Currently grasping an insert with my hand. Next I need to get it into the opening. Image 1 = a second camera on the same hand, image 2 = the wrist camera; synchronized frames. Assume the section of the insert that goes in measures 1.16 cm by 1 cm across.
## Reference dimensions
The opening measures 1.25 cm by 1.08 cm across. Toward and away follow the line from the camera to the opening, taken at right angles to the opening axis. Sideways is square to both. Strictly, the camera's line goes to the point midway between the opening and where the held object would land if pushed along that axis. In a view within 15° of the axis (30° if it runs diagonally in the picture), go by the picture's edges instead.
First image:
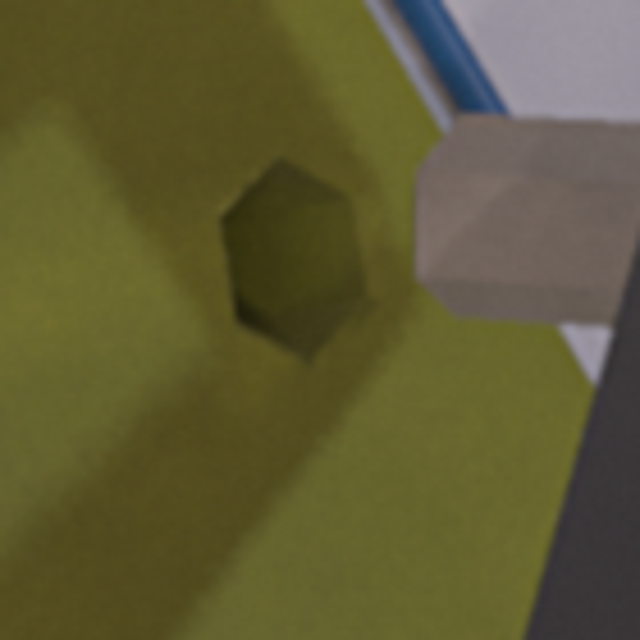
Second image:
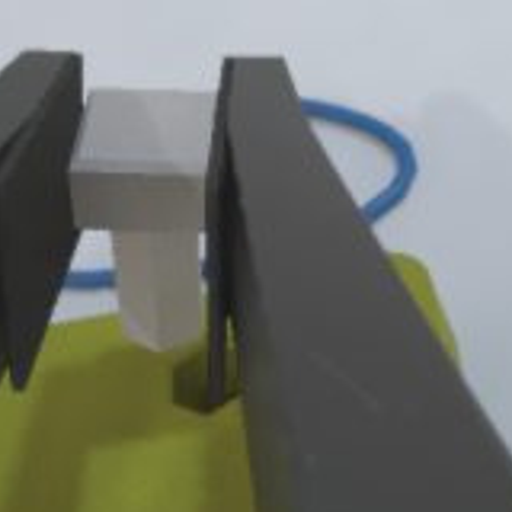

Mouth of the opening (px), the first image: (302, 256)
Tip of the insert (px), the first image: (452, 214)
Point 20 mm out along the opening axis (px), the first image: (549, 208)
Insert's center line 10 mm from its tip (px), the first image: (614, 224)
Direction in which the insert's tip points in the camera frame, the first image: [-0.95, -0.02, 0.31]
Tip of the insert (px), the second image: (162, 323)
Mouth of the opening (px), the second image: (208, 376)
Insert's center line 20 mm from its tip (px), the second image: (154, 202)
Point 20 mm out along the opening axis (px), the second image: (148, 288)
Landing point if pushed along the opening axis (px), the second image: (201, 378)
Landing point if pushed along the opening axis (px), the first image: (292, 246)

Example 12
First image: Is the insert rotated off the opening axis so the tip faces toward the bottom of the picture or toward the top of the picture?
Up

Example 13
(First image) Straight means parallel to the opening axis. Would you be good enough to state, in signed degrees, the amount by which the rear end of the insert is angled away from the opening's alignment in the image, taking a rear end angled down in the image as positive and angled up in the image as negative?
+13°

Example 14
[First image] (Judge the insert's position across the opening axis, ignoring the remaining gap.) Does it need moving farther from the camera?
Yes.

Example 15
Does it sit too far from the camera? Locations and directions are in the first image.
No.

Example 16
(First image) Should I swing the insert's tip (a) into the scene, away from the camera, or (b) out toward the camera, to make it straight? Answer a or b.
a

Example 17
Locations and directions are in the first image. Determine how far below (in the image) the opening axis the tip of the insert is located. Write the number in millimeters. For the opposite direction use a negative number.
-1

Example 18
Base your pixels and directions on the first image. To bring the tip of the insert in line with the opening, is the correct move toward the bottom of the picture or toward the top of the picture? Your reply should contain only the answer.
Down
